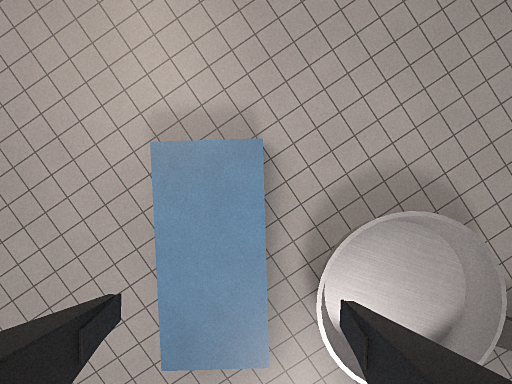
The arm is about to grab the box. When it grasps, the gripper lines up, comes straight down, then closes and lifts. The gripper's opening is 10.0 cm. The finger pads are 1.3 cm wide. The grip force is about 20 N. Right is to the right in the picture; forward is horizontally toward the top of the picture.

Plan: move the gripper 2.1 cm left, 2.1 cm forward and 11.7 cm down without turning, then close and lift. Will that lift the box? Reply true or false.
true

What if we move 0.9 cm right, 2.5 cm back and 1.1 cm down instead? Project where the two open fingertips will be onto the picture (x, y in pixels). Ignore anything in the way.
[150, 346] and [352, 352]

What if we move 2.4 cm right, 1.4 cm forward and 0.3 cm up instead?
[171, 278] and [396, 285]
